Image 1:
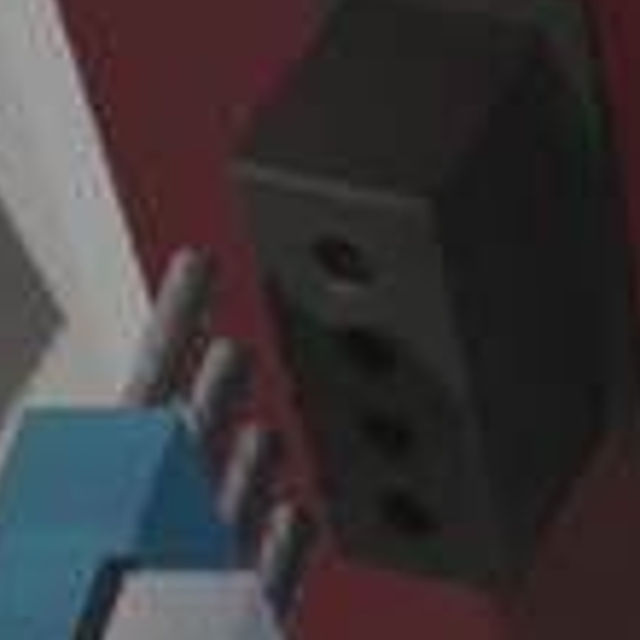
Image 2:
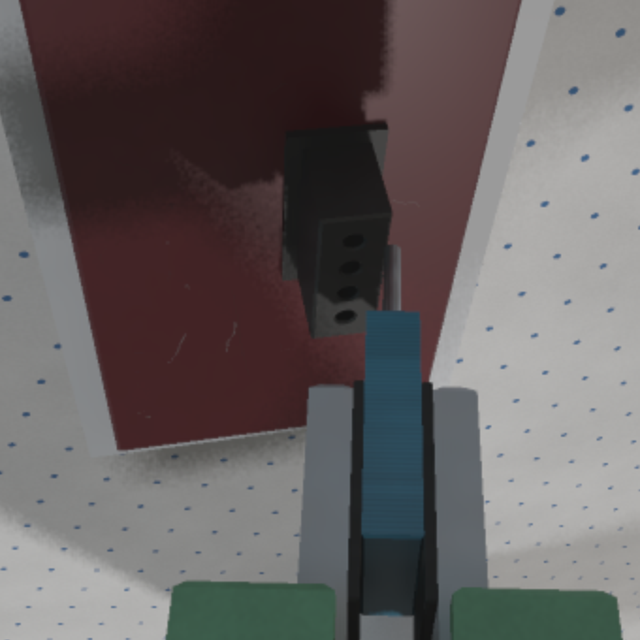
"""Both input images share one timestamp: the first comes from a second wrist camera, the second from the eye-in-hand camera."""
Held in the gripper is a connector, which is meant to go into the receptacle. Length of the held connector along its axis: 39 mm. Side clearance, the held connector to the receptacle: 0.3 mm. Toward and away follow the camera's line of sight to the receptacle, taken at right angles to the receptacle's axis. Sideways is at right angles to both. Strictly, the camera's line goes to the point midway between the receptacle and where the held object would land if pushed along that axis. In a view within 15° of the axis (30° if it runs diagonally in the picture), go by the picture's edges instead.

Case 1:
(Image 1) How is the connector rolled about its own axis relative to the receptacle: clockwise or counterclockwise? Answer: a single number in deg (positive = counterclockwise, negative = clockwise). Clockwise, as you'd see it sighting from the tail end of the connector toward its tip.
4
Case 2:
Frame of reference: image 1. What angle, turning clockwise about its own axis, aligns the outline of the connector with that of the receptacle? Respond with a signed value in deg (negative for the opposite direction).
4
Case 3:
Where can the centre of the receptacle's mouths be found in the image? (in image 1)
(374, 397)
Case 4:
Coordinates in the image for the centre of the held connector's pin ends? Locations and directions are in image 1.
(249, 398)
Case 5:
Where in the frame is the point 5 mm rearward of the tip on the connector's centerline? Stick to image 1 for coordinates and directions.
(222, 479)
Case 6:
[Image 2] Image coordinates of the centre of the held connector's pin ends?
(390, 288)
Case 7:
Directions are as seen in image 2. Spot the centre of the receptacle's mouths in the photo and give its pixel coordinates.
(349, 281)
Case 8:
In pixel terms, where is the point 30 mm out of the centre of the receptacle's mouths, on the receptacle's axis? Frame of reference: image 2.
(402, 491)
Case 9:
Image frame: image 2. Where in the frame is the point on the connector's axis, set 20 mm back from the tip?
(390, 423)
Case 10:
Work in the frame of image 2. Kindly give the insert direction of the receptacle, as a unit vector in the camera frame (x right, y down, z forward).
[-0.19, -0.79, 0.58]
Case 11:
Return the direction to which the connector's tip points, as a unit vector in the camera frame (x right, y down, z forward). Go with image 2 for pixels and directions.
[0.03, -0.80, 0.60]
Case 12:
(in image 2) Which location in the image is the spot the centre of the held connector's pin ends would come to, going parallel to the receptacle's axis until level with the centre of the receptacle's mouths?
(387, 277)
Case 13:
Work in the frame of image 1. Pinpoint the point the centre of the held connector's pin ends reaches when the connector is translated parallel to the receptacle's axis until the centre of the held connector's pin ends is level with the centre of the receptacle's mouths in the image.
(266, 372)
